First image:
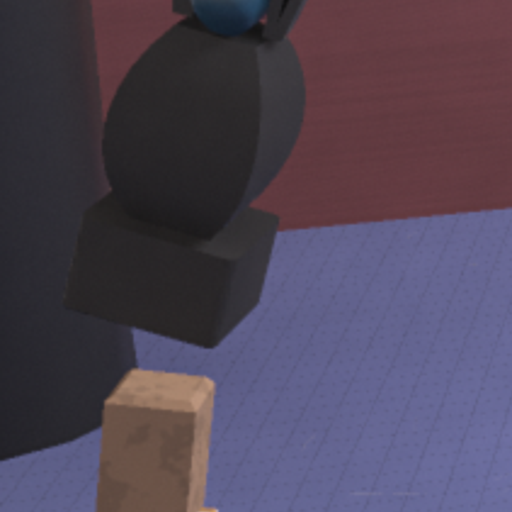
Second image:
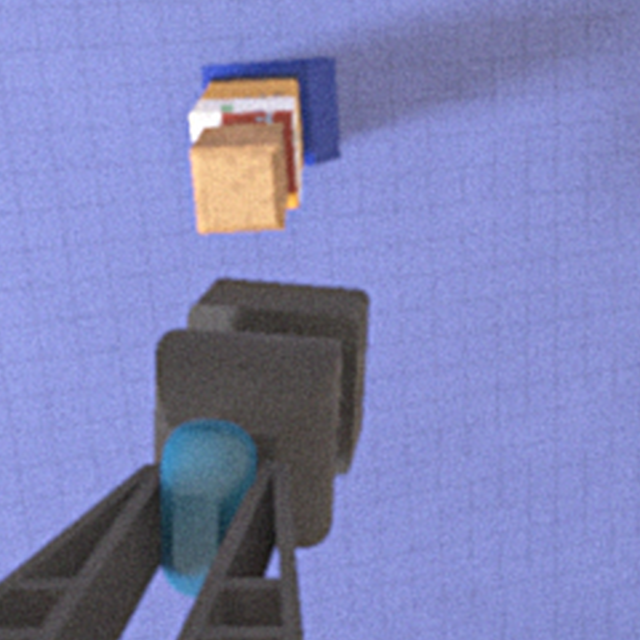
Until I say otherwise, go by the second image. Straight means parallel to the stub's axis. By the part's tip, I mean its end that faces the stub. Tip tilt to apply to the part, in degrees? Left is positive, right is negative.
+8°

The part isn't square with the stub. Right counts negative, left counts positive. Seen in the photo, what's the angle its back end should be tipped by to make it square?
-8°

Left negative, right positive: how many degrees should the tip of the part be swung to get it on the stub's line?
-8°

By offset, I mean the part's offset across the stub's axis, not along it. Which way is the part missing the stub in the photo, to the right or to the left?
It's missing it to the right.

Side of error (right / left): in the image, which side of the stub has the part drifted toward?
Right

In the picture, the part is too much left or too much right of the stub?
Too much right

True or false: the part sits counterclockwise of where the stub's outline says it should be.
False.

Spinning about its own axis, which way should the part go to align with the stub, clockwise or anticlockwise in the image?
It should go anticlockwise.

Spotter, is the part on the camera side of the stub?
No

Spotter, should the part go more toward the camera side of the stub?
Yes

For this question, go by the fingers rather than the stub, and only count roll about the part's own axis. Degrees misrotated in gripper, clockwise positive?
+6°
